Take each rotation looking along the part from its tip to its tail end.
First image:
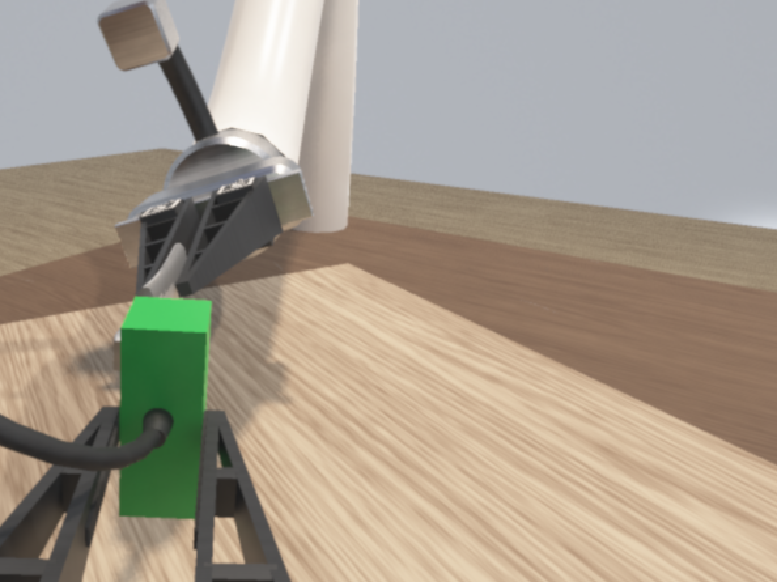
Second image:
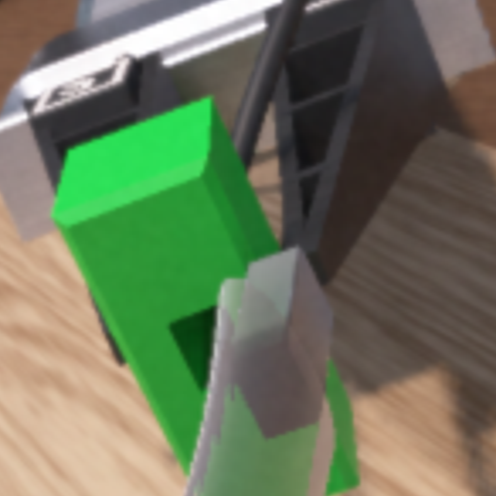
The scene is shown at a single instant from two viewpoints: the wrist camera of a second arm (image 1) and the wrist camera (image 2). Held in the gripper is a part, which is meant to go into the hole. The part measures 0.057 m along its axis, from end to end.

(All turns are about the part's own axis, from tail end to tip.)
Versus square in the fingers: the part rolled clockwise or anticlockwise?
clockwise
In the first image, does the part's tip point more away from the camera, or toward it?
toward
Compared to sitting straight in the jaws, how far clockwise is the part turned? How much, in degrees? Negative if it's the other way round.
23.2
